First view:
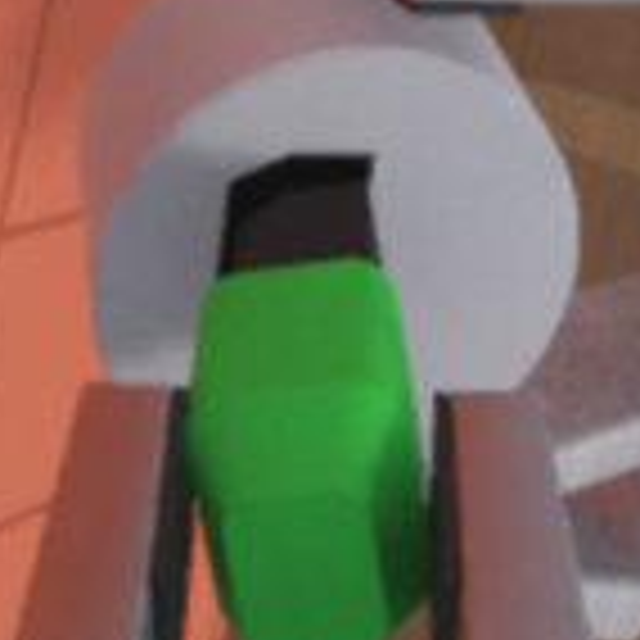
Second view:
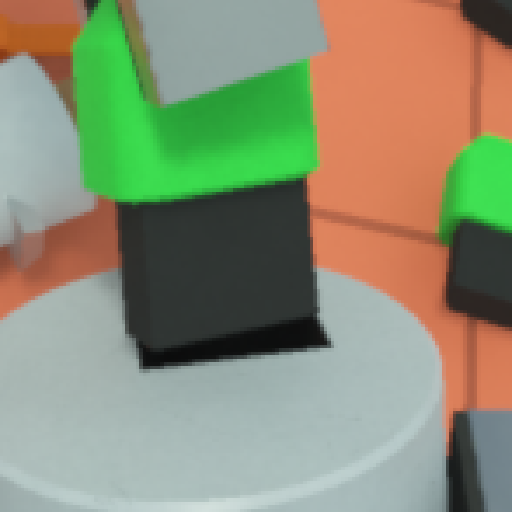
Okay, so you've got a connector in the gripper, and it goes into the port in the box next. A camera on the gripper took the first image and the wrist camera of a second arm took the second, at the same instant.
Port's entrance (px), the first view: [291, 244]
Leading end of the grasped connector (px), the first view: [316, 273]
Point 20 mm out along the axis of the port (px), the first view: [335, 395]
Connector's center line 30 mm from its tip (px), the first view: [307, 527]
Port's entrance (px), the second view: [227, 326]
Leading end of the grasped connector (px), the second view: [213, 320]
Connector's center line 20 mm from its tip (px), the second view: [195, 119]
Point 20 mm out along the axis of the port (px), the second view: [218, 137]
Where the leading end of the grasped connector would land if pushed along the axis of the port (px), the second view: [213, 338]
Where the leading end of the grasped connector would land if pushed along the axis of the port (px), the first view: [312, 260]

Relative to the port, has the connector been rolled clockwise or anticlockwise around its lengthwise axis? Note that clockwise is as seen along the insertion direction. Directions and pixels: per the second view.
Anticlockwise

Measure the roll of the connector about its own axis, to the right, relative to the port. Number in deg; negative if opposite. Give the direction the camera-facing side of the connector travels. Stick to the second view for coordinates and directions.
17

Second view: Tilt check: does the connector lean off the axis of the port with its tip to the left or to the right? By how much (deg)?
Right, 3°

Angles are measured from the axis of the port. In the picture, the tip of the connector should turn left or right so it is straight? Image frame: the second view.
left

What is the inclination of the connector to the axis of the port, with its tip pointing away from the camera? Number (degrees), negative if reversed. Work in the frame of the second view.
-12

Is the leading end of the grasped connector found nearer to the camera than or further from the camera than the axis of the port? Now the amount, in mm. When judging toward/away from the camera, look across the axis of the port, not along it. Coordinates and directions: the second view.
Nearer, 2 mm

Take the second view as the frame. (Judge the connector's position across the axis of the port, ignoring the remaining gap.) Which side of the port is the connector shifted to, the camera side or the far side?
The camera side, 2 mm.

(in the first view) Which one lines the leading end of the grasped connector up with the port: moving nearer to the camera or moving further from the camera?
Nearer

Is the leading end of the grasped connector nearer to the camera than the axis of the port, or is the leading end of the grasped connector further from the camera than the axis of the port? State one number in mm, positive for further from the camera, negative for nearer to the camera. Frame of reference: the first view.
2
